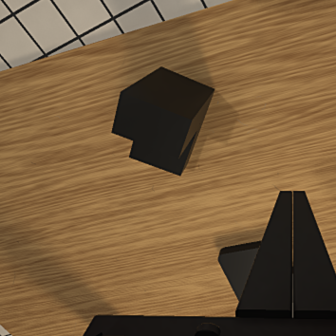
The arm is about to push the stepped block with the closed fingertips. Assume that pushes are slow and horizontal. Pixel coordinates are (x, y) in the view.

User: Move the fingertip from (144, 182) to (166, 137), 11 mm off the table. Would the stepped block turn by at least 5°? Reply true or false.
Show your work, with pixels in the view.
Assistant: In the view, it goes mostly up.
The center of mass is at (168, 119). Projected to the push's height, it's at (174, 113).
The push's line passes through the center of mass.
Pushing up, through the center of mass, slides it with almost no turn.
Answer: false
